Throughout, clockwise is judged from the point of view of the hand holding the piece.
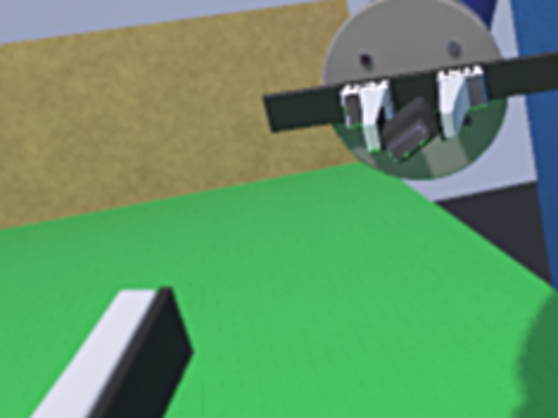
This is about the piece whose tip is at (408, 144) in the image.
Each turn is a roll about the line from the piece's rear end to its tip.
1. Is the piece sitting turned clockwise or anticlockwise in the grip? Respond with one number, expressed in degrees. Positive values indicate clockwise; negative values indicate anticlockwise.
28.5
